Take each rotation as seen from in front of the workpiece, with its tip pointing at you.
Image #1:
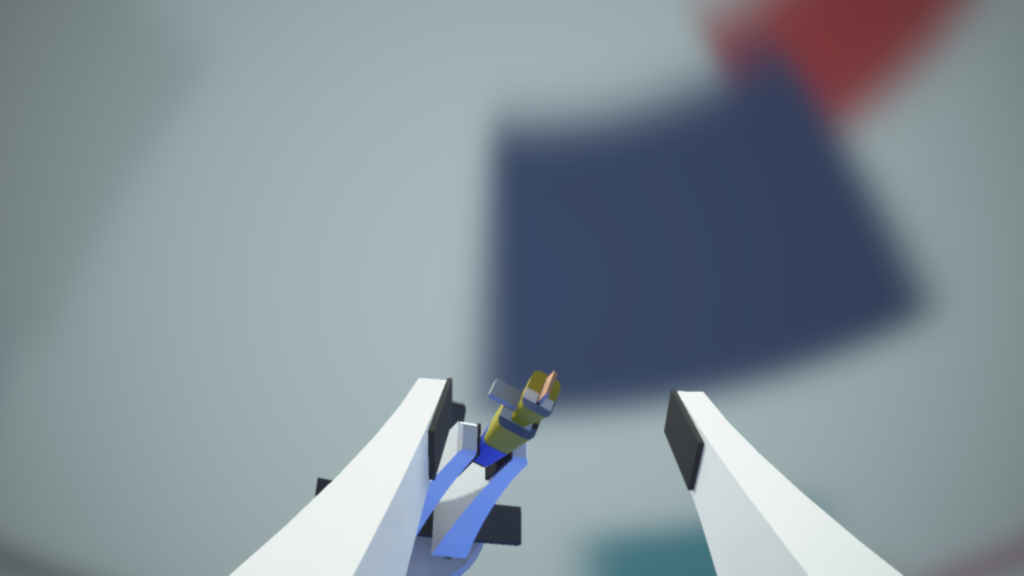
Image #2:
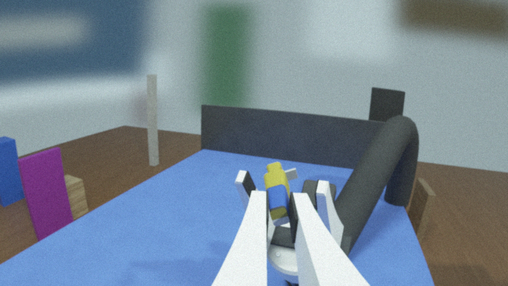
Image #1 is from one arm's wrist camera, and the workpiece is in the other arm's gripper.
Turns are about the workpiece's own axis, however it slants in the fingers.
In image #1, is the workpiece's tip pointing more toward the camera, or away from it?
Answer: toward
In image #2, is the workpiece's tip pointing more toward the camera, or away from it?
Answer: away
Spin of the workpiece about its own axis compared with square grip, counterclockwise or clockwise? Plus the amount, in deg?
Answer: clockwise, 21°
